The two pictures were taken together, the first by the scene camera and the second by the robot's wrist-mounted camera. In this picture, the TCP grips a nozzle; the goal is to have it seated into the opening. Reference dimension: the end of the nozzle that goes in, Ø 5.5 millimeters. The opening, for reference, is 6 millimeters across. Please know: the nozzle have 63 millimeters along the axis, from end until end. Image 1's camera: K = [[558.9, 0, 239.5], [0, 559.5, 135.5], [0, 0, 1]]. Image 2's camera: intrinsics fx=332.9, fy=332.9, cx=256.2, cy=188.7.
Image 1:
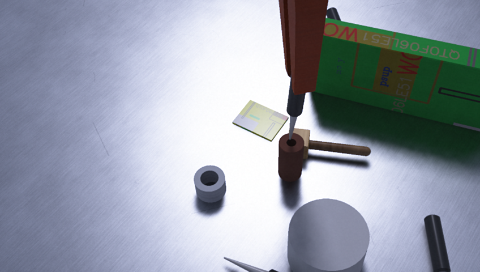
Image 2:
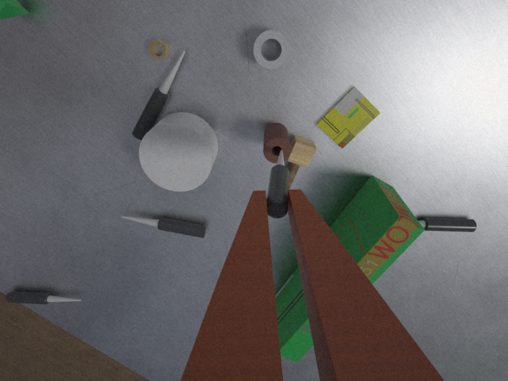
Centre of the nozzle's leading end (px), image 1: [290, 138]
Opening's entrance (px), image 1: [291, 142]
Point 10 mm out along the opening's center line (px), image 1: [291, 132]
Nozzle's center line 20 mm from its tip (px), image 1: [293, 119]
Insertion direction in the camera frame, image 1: [0.04, 0.61, 0.79]
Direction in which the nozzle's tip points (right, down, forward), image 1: [-0.01, 0.57, 0.82]
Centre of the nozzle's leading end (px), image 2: [281, 150]
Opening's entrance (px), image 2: [276, 150]
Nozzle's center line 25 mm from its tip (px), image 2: [279, 169]
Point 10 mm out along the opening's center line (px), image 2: [277, 157]
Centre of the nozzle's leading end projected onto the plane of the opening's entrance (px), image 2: [281, 150]
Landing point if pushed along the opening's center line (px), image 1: [290, 139]

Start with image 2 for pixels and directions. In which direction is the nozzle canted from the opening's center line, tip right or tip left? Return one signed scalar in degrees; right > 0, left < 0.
3.8

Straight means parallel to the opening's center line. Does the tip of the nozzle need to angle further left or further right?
Further left

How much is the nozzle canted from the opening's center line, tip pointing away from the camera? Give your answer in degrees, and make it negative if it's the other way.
-2.2

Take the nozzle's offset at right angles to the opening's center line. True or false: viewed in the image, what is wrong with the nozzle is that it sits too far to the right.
True

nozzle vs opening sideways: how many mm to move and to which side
3 mm, left
